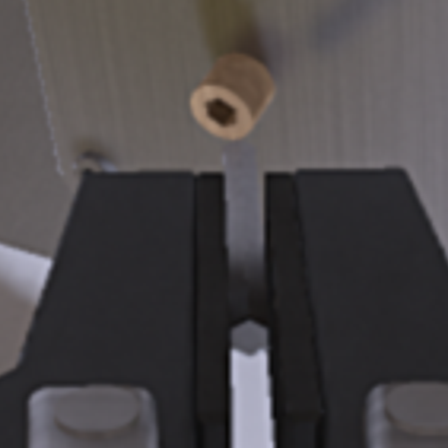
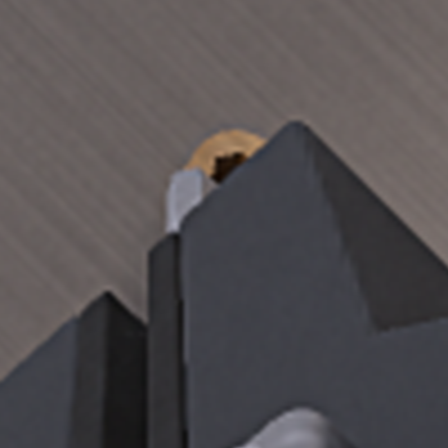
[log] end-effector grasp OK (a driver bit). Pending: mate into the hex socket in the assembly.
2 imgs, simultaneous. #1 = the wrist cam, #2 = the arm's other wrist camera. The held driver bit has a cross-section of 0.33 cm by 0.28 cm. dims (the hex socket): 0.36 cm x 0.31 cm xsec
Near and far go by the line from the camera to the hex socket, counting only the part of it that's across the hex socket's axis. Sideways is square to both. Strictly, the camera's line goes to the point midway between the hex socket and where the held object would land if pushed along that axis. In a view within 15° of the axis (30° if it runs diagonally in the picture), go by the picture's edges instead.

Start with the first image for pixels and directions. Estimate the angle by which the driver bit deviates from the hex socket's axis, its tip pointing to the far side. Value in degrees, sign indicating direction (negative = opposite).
+32
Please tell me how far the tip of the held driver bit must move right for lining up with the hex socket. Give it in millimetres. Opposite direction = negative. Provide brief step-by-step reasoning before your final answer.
Tip at [239, 154], hex socket at [221, 112]
Gap along the axis ≈ 3.4 mm
Pushed straight in, it lands at [255, 130]
Its miss has a component of 38.3 px right
Scale that way ≈ 11.07 px/mm
Offset = 38.3 / 11.07 = 3.5 mm
=> -3.5
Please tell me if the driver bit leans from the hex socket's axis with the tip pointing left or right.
left
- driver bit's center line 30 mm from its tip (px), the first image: [247, 311]
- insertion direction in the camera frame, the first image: [0.45, -0.61, 0.66]
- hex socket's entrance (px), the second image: [235, 177]
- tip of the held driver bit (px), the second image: [192, 189]
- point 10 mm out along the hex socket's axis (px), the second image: [256, 141]
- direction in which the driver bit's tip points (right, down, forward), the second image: [0.01, -0.35, 0.94]
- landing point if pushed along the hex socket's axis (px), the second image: [187, 201]
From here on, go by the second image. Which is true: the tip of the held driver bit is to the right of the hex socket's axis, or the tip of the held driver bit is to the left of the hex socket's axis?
left
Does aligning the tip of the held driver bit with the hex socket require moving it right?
yes
